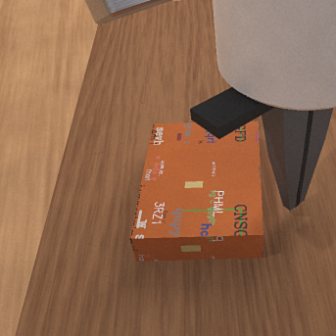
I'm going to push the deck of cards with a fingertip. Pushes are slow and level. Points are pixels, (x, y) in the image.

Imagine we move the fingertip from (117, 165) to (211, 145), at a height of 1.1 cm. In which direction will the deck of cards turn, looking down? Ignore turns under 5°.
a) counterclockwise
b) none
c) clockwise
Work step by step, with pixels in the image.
In the image, it goes mostly right.
The center of mass is at (203, 184).
The push's line passes above the center of mass.
Pushing right, above the center of mass, turns it clockwise.
Answer: c
